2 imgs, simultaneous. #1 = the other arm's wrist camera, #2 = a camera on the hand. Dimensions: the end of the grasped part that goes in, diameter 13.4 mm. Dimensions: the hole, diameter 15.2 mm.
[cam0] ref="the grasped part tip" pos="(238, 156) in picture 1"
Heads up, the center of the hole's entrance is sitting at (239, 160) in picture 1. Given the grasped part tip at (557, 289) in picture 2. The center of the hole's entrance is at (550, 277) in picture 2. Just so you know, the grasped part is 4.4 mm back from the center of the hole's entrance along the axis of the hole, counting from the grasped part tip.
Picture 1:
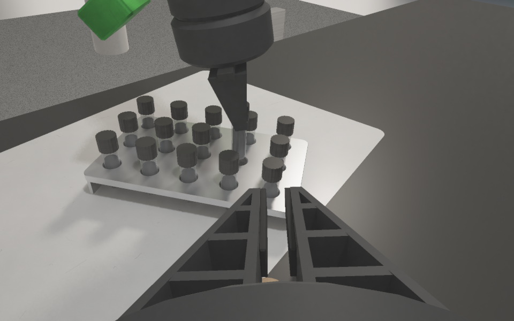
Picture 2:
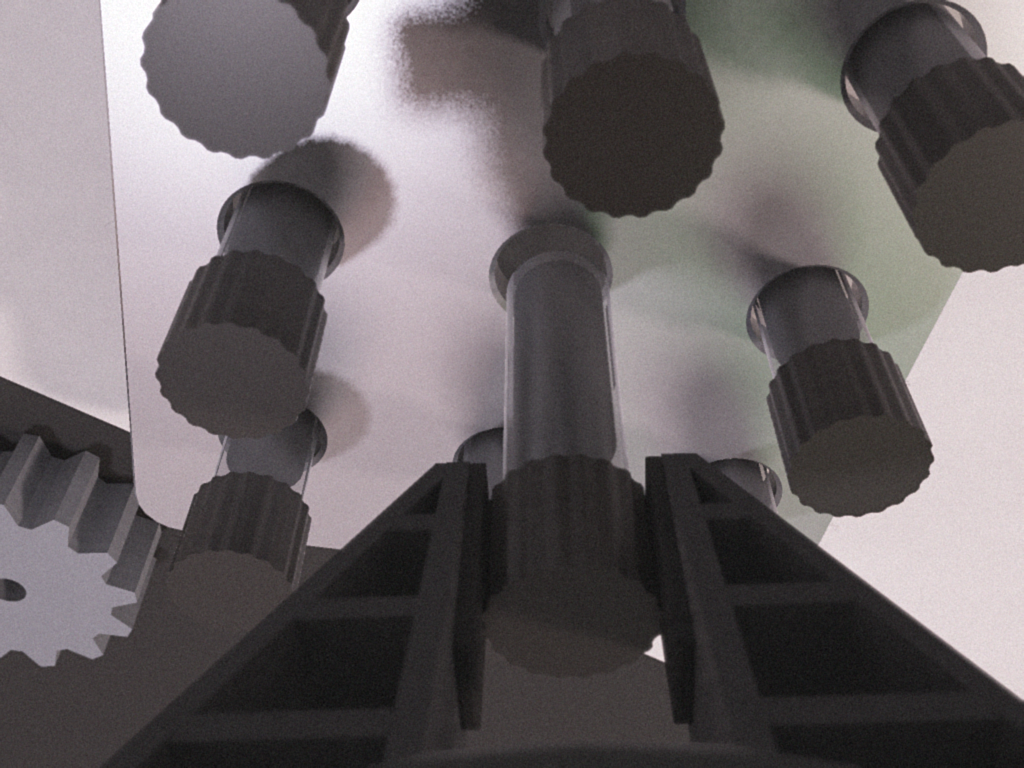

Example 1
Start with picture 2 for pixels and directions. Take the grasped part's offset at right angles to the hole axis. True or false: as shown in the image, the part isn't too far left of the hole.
True

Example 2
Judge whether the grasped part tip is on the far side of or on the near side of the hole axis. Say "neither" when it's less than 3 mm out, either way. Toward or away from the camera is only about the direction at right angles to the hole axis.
neither

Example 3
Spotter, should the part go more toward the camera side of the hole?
No

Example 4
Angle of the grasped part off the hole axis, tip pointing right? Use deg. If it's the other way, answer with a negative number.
0
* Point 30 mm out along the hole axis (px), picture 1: (240, 133)
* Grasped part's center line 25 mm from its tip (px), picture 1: (239, 133)
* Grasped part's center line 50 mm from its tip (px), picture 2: (570, 591)
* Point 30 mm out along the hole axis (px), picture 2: (555, 426)
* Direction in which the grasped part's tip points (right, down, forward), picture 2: [0.01, -0.63, 0.77]
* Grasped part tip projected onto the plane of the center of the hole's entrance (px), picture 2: (557, 271)
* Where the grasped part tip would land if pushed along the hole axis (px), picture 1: (238, 160)
